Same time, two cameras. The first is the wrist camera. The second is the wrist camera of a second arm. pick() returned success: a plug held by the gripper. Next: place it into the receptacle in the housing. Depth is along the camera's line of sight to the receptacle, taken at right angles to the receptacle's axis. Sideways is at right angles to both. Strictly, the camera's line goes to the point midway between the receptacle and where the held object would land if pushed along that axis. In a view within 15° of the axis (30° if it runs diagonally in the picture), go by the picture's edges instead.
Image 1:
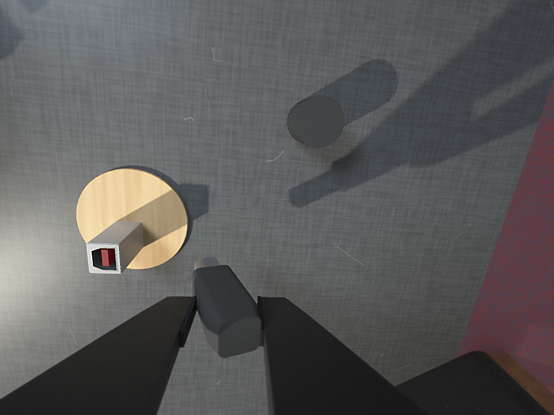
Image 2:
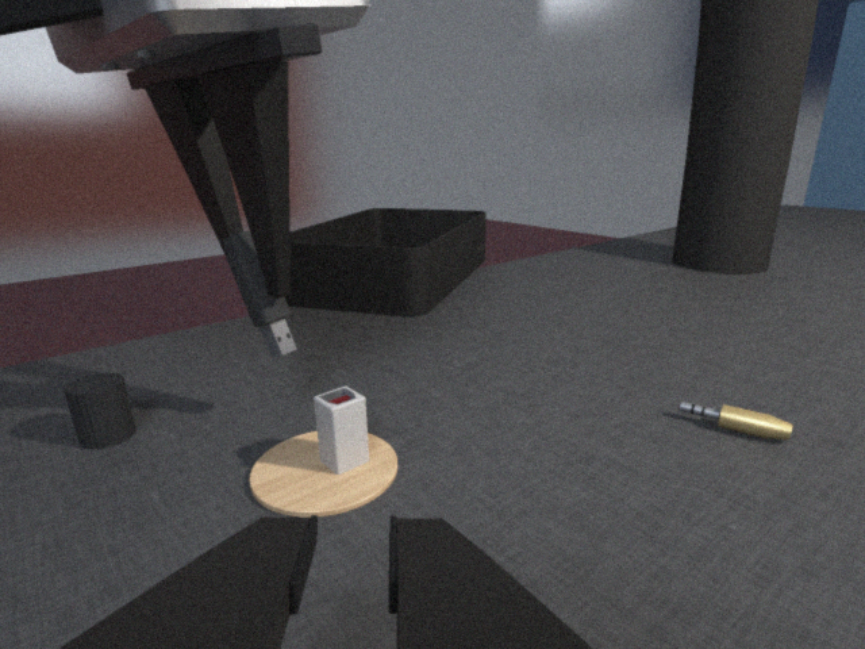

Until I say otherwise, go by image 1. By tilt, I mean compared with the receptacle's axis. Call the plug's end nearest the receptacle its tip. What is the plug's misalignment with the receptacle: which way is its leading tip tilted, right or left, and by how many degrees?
Left, 11.4 degrees

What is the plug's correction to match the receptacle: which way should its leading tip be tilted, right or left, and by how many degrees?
Right, 11.4 degrees

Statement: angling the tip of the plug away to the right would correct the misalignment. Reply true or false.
true

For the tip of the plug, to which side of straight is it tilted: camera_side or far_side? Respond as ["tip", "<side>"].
["tip", "far_side"]

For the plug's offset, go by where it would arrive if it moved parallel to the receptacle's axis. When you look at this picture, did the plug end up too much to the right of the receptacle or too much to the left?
right

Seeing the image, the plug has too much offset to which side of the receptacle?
The right
